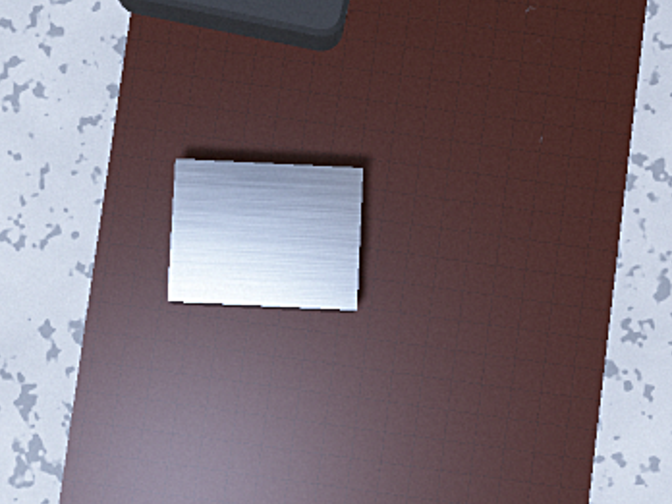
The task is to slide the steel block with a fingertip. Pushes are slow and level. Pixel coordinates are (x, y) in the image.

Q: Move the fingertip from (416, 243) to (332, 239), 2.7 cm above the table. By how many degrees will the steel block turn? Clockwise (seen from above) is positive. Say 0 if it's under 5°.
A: 0
